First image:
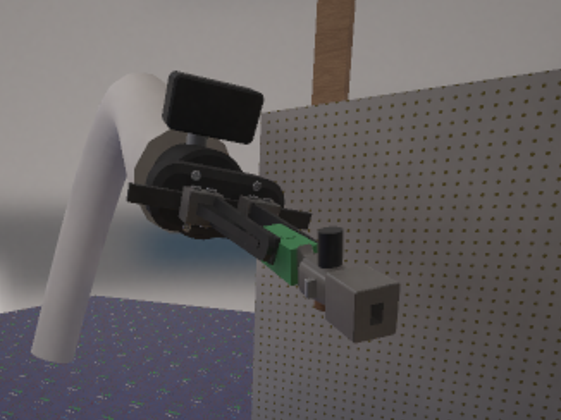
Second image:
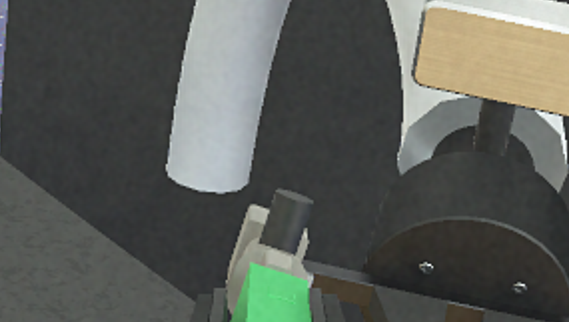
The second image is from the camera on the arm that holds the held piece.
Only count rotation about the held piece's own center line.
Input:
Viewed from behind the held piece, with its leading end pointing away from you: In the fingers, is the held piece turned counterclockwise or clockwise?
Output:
Clockwise
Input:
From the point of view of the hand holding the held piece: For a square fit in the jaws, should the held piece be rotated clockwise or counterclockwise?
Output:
Counterclockwise
